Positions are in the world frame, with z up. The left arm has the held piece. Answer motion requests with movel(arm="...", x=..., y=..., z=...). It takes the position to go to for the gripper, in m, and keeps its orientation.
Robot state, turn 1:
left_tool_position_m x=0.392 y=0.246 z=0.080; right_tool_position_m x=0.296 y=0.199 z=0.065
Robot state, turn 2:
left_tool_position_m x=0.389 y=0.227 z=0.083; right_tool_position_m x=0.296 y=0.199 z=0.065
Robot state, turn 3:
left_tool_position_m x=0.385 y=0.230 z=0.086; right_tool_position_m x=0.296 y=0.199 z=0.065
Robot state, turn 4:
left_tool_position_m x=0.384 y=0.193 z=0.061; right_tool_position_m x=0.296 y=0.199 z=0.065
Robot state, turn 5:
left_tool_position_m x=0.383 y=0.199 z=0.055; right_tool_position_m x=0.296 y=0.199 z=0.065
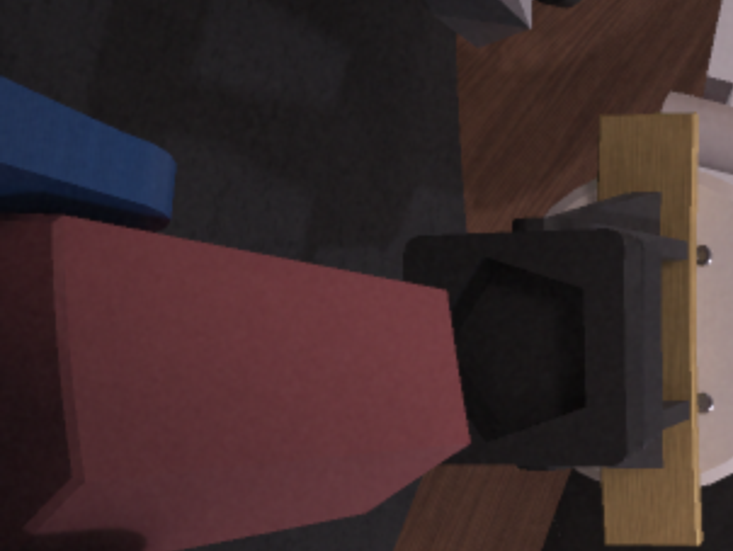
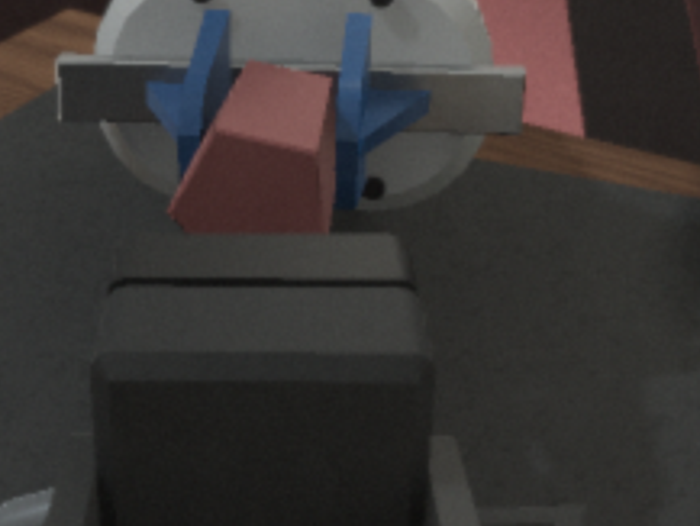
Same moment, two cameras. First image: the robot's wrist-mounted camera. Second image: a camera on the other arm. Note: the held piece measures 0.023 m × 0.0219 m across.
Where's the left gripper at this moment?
x=0.383 y=0.199 z=0.055
